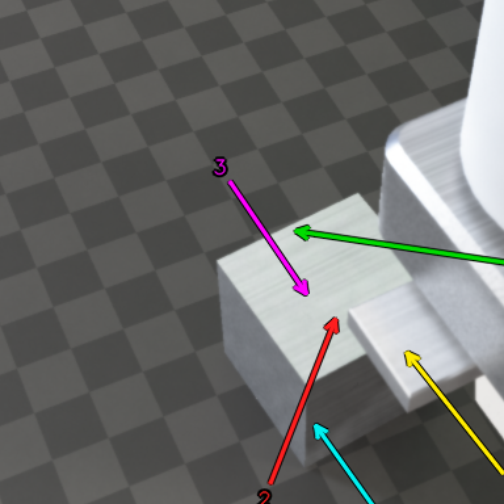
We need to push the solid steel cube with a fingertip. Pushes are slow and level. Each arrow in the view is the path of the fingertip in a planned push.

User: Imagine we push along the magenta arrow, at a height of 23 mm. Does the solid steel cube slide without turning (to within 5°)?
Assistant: Yes.
